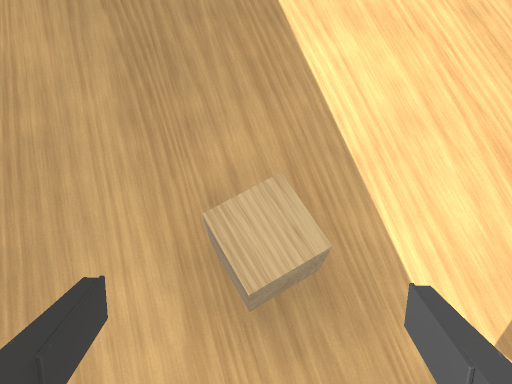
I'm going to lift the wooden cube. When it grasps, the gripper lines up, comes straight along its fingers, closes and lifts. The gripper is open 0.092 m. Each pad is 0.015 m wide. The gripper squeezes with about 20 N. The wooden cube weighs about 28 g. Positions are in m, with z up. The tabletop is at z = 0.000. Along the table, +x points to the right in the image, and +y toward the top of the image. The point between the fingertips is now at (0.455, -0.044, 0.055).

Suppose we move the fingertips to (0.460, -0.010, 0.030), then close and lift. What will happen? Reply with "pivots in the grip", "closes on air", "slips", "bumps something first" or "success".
success

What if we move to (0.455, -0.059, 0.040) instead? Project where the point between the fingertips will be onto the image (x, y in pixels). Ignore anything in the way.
(255, 354)

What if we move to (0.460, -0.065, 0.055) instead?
(276, 374)

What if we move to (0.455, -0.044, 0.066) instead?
(256, 293)

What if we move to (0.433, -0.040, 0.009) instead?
(202, 311)

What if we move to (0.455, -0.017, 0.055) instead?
(256, 218)

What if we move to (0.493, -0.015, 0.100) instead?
(415, 139)
